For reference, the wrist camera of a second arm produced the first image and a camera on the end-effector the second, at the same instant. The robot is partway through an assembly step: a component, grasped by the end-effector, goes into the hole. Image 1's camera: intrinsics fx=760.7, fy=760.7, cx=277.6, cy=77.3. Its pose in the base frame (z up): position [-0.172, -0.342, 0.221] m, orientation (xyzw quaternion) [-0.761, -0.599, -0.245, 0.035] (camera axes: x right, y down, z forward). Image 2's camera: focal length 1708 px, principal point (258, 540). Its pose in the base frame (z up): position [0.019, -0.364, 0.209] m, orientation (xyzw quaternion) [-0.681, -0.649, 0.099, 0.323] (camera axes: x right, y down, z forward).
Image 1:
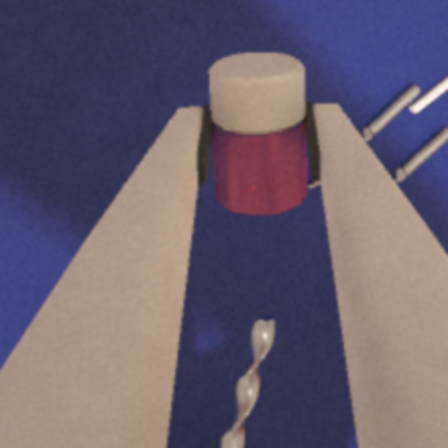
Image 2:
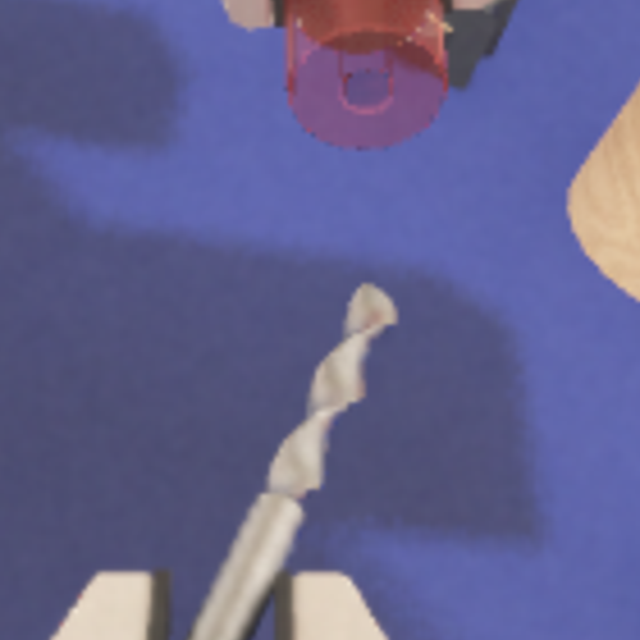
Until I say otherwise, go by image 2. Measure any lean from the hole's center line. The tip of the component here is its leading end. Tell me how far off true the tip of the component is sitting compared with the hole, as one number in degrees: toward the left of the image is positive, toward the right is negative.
-17°
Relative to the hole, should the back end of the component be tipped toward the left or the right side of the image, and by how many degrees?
Toward the right side, 17 degrees
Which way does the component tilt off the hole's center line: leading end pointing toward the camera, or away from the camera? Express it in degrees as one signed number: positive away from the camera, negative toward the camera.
13
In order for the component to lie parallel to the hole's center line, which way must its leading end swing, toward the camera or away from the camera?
Toward
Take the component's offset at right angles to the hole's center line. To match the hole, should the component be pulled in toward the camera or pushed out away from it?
Pulled in
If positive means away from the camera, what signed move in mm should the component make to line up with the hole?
-1 mm
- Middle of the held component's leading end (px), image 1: (266, 318)
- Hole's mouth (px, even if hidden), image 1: (261, 194)
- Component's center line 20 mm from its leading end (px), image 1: (239, 417)
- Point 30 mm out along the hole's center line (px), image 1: (267, 338)
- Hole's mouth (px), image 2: (367, 92)
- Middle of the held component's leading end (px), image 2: (379, 302)
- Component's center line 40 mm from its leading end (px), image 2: (235, 605)
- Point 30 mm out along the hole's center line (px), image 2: (379, 320)
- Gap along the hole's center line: 27 mm
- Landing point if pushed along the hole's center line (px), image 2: (368, 103)
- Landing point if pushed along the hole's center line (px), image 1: (261, 191)
